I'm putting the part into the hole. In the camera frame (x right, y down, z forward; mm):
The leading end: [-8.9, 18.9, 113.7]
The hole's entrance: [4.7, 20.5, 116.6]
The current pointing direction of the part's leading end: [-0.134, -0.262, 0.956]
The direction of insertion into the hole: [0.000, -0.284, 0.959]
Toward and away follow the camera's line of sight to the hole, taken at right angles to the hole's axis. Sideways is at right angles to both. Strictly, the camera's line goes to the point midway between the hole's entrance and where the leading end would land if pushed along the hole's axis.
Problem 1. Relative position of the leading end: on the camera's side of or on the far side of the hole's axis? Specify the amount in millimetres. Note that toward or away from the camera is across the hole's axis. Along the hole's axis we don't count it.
camera's side, 1.8 mm
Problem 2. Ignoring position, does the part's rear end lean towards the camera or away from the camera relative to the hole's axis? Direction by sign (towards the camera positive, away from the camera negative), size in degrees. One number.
1
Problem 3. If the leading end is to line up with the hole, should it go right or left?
right
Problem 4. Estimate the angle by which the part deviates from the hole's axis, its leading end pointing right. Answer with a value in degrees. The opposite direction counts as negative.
-8
